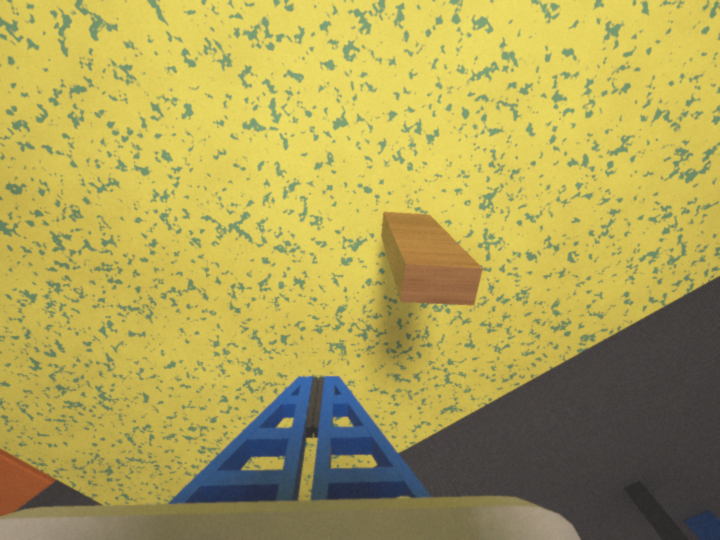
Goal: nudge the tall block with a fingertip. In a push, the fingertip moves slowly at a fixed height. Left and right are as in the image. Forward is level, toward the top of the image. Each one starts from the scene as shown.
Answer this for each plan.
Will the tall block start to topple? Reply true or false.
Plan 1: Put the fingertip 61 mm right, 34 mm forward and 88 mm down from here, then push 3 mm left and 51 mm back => true
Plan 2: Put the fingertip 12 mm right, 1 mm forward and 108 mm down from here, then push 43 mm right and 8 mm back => true
